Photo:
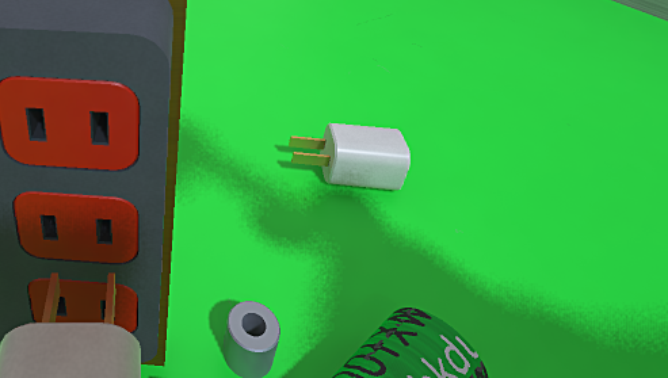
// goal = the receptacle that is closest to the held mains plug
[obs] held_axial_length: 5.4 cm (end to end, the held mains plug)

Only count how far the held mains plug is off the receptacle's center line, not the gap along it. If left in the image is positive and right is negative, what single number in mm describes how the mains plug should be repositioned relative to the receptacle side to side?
+4.2 mm
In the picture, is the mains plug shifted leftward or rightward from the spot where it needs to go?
It's shifted rightward.
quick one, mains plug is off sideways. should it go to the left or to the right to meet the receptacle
to the left
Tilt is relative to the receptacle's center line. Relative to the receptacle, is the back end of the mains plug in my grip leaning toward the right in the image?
Yes
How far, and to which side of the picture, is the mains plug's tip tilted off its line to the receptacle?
3.5° to the left
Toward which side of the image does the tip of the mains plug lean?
Left
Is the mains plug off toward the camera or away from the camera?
away from the camera
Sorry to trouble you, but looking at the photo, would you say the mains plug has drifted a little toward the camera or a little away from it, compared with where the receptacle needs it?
away
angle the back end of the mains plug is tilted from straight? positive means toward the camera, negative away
+4.7°
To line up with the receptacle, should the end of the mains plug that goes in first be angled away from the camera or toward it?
toward
